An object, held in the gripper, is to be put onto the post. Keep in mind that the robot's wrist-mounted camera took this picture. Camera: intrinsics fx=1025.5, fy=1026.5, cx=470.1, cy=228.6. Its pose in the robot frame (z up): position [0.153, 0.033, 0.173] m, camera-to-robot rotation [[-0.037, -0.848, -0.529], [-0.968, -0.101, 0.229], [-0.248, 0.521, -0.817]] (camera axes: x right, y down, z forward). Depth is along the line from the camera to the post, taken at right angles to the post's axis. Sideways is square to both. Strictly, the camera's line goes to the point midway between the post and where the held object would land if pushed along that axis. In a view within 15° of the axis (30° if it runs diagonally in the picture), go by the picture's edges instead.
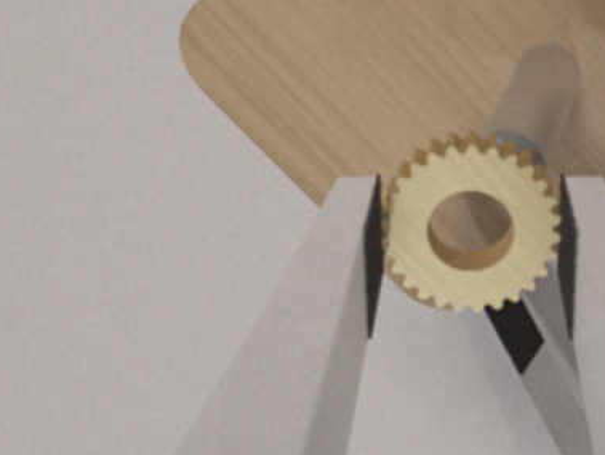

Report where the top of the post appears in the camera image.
(507, 164)
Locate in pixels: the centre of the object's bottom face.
(470, 213)
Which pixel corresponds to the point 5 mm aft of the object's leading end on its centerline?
(470, 225)
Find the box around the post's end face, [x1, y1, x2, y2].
[470, 130, 544, 198]
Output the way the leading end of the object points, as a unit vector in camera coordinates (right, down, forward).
[0.00, -0.39, 0.92]
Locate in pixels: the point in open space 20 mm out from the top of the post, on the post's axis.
(476, 230)
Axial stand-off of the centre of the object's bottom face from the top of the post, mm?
9.3 mm
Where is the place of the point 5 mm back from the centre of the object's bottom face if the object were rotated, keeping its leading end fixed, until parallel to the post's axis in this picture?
(462, 229)
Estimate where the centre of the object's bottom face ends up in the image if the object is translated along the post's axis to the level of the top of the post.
(484, 183)
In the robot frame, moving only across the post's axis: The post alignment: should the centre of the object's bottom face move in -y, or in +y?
-y
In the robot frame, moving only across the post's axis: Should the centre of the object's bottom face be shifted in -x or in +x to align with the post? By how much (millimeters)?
3.9 mm +x
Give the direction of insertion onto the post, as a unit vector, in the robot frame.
[0.00, 0.00, -1.00]
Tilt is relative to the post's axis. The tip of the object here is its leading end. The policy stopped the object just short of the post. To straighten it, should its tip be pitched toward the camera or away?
Its tip should be pitched toward the camera.
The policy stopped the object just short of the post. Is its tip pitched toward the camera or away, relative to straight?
Its tip is pitched away from the camera.
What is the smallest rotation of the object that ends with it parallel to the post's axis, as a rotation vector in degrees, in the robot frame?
[-15, -9, 0]
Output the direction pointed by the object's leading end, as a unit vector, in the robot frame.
[-0.16, 0.25, -0.96]
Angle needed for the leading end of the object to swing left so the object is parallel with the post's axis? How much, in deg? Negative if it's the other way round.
-10
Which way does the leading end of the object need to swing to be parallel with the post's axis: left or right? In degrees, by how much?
10° right
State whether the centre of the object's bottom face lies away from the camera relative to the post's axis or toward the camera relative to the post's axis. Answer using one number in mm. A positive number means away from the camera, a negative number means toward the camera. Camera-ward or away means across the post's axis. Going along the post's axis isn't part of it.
5.0
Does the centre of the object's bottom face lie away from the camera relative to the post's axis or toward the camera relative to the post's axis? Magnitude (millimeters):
5.0 mm away
